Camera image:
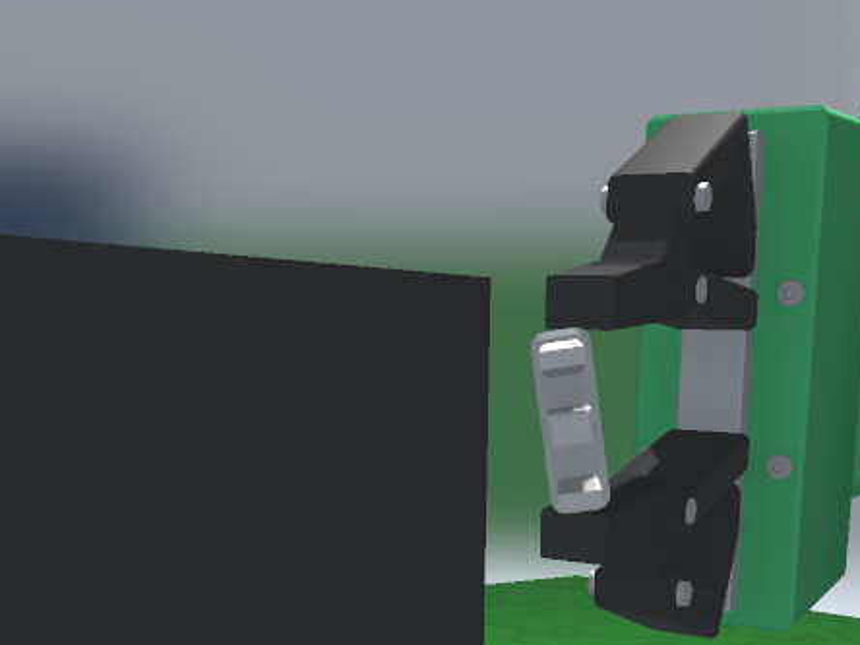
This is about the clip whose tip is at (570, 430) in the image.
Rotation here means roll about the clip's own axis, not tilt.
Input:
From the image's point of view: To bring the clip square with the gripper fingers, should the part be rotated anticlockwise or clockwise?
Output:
clockwise
